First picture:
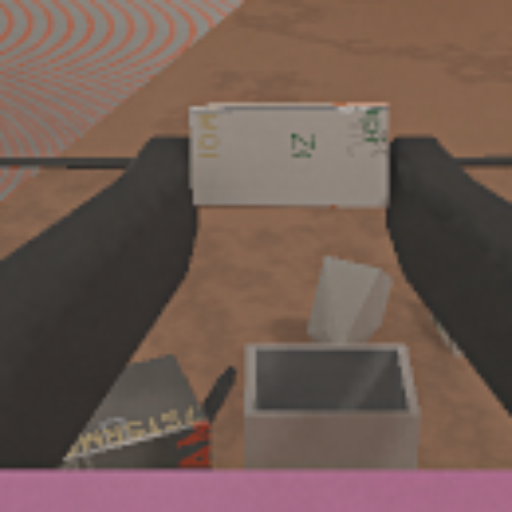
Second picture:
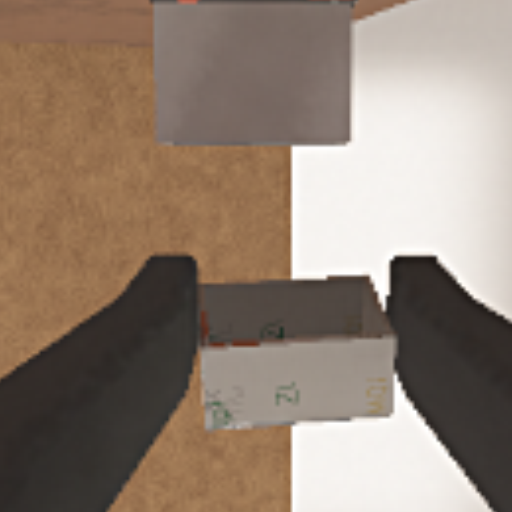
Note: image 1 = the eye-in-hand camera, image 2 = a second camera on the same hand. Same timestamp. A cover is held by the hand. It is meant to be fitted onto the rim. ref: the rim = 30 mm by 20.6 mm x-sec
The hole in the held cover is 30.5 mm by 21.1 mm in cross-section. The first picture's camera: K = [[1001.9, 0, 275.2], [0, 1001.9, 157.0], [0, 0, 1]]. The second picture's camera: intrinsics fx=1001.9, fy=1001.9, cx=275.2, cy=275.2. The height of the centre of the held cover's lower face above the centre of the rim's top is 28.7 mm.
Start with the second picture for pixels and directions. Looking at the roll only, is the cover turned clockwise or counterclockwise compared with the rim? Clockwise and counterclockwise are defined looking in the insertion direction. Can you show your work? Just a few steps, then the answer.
Across its leading end, its midline runs from (198, 313) to (382, 302)
Matched to the rim, that would run from (199, 308) to (384, 307)
So it's rolled about 6° clockwise
Answer: Clockwise
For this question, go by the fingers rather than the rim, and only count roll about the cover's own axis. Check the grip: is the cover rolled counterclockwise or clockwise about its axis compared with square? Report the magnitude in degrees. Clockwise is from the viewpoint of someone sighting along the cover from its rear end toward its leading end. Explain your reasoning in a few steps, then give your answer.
Across its leading end, its midline runs from (198, 313) to (382, 302)
Square in the fingers, that would run from (199, 308) to (384, 307)
So it's rolled about 6° clockwise
Answer: Clockwise, 6°
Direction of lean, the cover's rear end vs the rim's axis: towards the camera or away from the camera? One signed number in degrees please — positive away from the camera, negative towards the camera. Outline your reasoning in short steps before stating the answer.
If it were straight, the cover would be seen about 98° from end-on
It's seen about 118° from end-on
Its rear end leans 118 - 98 = 20° away from the camera, so its leading end points towards the camera
Answer: 20
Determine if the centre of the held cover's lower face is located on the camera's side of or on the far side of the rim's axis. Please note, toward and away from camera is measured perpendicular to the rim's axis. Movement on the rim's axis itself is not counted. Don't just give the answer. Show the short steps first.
The second picture: leading end at (291, 308), rim at (255, 144)
The first picture: leading end at (294, 199), rim at (329, 378)
Let g be the gap along the axis, d the offset away from the second picture's camera, and s the offset to the right in the second picture
s ≈ 6.1 mm
In the second picture it looks 29.1 mm out along the axis: 1.0 g + 0.03 d = 29.1
In the first picture it looks 31.3 mm out along the axis: 0.8 g + 0.61 d - 0.04 s = 31.3
Solving: g = 28.7 mm, d = 14.1 mm
Answer: Far side
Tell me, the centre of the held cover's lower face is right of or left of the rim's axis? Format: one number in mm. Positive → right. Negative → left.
6.1
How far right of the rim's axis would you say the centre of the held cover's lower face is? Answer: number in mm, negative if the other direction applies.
6.1
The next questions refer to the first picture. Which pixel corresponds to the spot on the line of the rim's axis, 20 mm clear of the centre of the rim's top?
(331, 283)
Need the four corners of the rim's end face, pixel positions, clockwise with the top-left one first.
(247, 344), (406, 344), (420, 416), (243, 416)
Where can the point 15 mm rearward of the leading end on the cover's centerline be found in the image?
(294, 115)
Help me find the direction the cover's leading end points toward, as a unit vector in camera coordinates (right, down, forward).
[0.01, 1.00, 0.07]
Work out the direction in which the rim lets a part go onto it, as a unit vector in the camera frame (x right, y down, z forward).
[0.00, 0.91, 0.42]
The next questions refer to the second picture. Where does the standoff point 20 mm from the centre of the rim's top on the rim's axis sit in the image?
(255, 267)
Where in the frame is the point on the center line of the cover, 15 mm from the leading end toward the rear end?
(291, 379)
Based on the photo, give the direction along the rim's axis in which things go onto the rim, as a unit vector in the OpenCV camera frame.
[0.00, -0.99, -0.10]
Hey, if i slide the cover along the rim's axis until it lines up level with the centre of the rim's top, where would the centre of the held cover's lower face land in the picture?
(291, 146)
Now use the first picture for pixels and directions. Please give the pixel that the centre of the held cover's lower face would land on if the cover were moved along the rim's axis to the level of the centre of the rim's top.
(294, 332)
